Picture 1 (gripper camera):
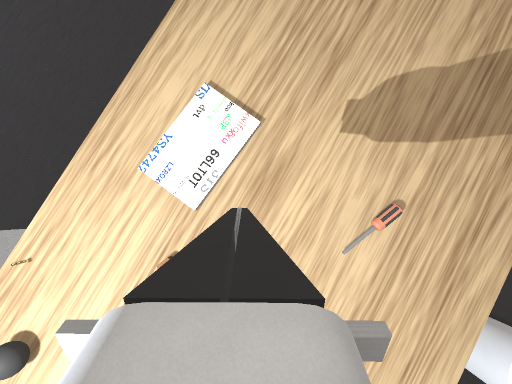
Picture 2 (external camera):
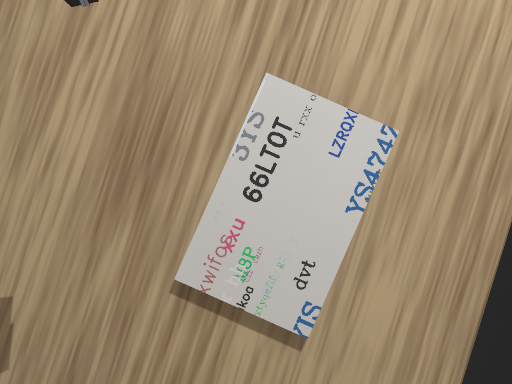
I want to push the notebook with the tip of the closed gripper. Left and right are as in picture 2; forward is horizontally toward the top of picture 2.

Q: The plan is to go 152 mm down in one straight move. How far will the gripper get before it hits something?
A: All the way
